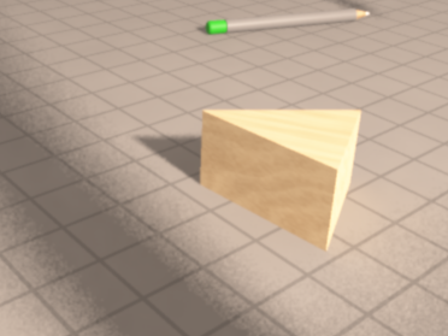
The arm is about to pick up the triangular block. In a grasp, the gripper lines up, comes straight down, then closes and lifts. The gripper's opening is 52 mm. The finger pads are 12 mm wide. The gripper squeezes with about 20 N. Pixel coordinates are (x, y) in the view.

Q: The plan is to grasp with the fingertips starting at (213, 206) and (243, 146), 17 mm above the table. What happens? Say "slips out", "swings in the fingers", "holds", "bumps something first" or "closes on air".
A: holds
